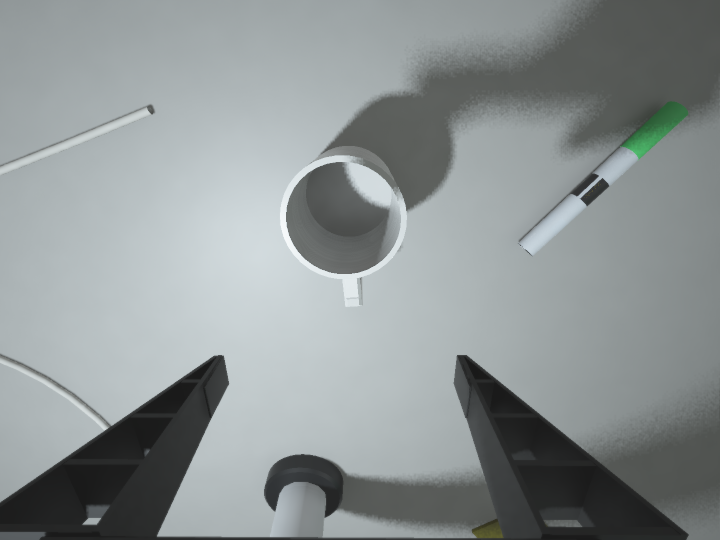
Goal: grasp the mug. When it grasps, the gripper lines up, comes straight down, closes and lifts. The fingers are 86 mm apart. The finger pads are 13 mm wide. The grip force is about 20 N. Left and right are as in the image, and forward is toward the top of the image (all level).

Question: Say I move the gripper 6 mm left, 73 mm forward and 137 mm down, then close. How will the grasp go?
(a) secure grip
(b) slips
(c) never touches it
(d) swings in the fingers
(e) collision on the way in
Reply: b
